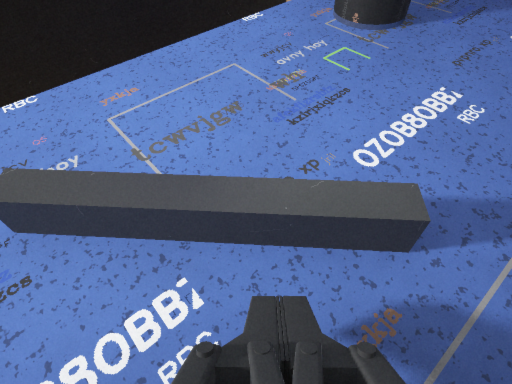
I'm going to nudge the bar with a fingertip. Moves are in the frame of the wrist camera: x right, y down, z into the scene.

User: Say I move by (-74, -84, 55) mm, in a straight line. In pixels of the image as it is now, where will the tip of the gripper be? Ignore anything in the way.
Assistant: (133, 120)

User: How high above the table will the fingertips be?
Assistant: 33 mm

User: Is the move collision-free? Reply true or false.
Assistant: false

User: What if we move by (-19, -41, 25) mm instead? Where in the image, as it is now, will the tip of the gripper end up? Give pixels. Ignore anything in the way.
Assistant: (231, 200)
